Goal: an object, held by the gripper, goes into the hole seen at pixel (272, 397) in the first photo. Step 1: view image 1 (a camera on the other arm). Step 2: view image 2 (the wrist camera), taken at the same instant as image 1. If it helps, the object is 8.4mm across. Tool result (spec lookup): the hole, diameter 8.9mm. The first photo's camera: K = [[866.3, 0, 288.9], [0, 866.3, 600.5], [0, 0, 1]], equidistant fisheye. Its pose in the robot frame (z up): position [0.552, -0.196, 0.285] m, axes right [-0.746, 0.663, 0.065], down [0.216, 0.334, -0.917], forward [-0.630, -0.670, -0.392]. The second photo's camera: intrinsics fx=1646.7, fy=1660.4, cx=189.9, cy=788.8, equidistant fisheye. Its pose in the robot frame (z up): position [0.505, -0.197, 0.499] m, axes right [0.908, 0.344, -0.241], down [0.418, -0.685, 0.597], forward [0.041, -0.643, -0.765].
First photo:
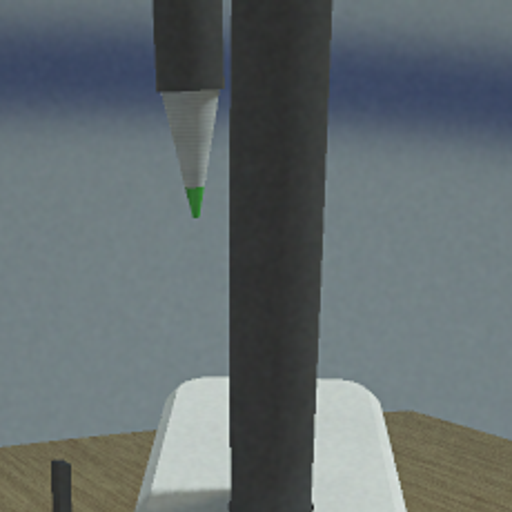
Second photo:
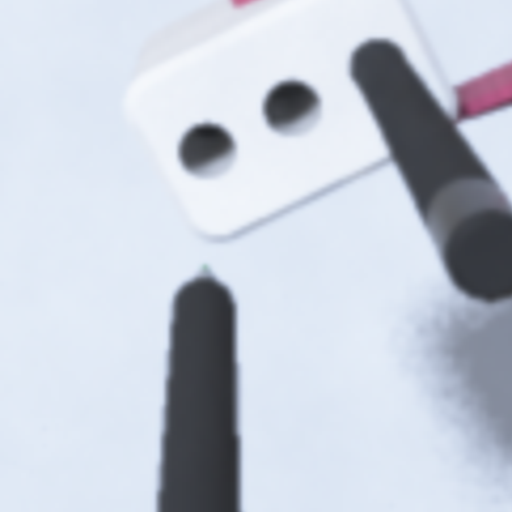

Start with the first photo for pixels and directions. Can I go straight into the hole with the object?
No. Tilt the object's tail end 2° right, pivoting on its leading end. Move the object 10 mm right and 6 mm towards the camera. Then push it straight in.
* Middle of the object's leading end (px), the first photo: (196, 217)
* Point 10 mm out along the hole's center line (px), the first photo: (274, 326)
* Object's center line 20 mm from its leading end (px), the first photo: (189, 65)
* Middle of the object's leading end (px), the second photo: (204, 267)
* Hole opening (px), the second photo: (207, 151)
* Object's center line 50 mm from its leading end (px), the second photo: (201, 408)
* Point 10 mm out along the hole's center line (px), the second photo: (206, 165)
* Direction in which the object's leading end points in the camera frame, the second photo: [0.01, -0.59, 0.81]
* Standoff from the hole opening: 23 mm
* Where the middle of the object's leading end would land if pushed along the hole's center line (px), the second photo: (205, 226)
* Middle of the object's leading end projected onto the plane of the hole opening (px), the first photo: (198, 380)
